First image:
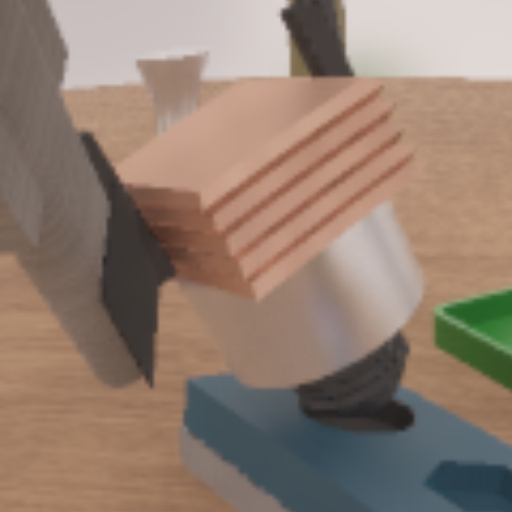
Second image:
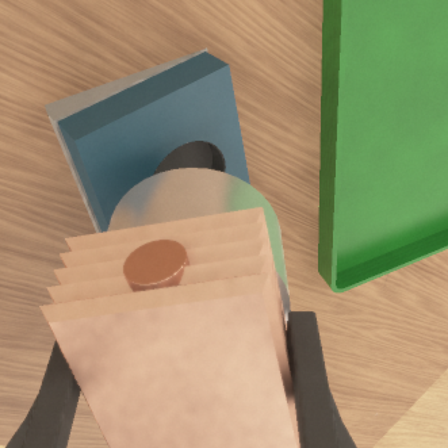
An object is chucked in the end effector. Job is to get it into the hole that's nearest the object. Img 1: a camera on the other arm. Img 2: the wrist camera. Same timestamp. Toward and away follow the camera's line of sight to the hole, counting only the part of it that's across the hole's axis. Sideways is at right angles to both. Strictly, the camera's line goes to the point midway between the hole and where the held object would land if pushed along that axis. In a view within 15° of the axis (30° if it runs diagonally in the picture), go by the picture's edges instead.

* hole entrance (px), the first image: (358, 409)
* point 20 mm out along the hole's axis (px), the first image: (368, 335)
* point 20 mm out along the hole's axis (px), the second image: (222, 211)
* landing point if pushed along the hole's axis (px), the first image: (361, 412)
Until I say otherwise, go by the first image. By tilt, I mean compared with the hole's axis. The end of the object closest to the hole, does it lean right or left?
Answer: It leans right.
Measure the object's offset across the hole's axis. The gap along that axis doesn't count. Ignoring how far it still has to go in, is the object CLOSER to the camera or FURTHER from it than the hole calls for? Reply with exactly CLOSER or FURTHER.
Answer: CLOSER
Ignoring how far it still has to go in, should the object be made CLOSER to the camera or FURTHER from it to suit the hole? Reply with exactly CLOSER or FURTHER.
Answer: FURTHER
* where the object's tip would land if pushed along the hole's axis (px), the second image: (188, 186)
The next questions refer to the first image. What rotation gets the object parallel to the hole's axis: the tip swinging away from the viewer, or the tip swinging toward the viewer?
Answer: toward
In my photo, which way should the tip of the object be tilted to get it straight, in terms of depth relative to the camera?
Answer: Toward the camera
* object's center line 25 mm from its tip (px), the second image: (194, 243)
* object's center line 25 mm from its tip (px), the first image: (321, 313)
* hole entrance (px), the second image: (188, 181)
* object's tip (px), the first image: (364, 391)
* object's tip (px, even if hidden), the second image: (198, 194)
